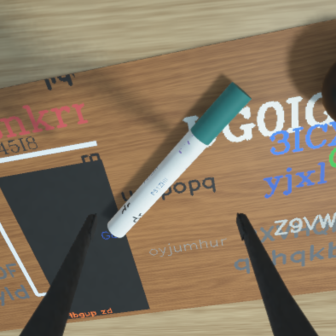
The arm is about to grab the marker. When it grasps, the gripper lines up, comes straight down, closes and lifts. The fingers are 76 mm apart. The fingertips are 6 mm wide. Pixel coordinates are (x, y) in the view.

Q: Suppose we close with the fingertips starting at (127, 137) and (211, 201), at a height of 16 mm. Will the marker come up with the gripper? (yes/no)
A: no
